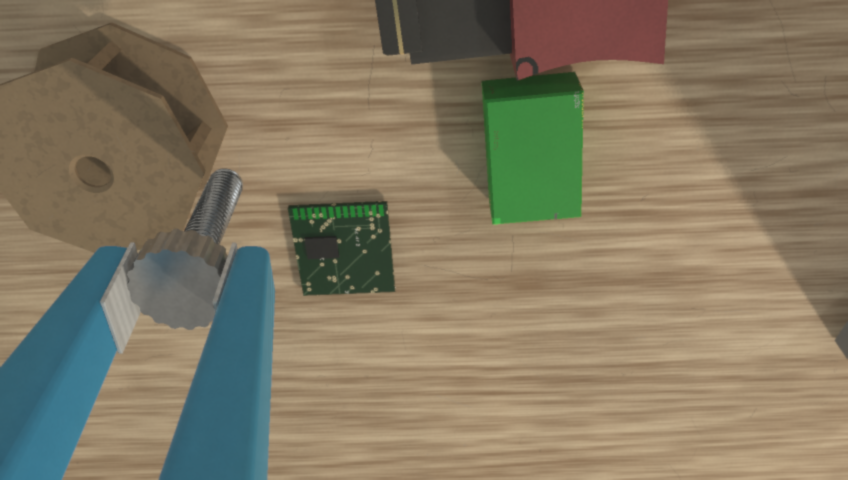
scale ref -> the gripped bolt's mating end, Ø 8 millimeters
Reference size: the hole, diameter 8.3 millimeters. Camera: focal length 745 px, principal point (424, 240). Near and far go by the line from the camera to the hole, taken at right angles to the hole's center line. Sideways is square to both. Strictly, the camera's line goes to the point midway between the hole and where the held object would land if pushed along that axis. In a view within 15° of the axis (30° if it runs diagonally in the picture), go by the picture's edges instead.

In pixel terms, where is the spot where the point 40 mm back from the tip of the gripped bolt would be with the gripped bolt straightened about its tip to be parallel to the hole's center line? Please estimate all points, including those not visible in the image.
(180, 285)

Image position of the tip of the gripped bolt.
(226, 182)

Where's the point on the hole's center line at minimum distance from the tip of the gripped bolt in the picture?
(90, 175)

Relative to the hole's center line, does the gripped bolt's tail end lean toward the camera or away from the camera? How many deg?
0°

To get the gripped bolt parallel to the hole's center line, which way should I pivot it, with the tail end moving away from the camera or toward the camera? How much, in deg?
0°

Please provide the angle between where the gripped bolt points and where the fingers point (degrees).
4°

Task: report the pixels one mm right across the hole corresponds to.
4.6

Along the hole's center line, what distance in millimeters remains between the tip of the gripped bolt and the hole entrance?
0.6 mm

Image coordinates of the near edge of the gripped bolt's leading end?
(234, 170)

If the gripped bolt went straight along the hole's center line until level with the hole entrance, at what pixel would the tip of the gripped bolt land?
(227, 181)

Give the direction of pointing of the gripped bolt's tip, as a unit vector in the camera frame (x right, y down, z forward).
[0.00, -0.56, 0.83]

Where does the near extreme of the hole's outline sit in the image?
(98, 161)

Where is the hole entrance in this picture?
(91, 174)
